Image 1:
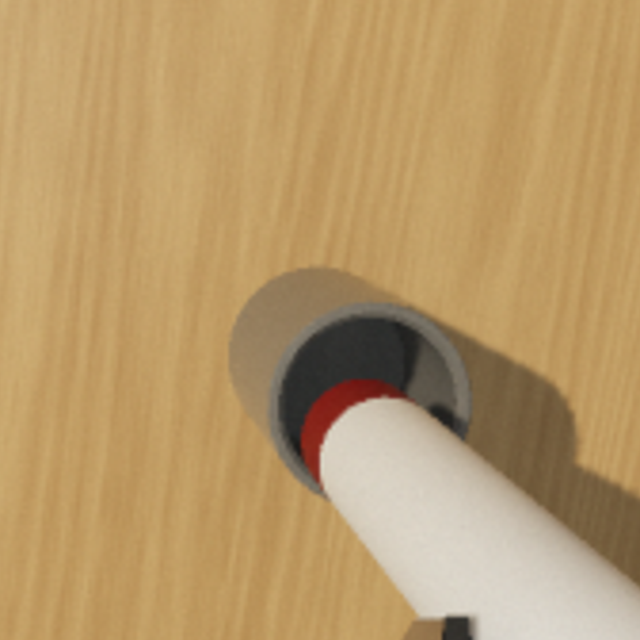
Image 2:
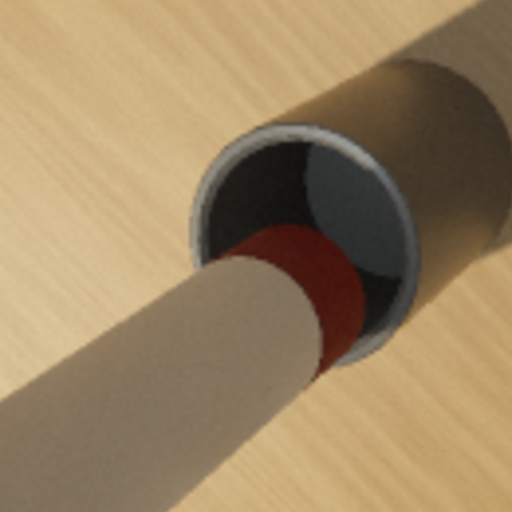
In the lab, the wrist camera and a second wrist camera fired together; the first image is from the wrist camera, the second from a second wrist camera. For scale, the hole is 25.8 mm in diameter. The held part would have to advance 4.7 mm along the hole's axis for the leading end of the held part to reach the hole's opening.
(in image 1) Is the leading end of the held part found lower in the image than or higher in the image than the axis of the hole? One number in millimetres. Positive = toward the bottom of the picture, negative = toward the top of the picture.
3.3

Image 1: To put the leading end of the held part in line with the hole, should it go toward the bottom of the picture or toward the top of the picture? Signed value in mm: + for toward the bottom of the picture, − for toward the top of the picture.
-3.3
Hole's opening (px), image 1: (372, 407)
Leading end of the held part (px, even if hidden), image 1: (362, 439)
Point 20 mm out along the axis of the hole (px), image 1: (406, 438)
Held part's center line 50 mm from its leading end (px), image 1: (455, 536)
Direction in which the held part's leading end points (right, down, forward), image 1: [-0.35, -0.33, 0.88]
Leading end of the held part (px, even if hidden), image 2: (297, 296)
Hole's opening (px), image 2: (300, 251)
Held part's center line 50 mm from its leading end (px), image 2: (93, 453)
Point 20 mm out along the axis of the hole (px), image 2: (231, 300)
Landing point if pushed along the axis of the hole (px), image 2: (312, 285)
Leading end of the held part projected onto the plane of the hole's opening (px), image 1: (355, 431)
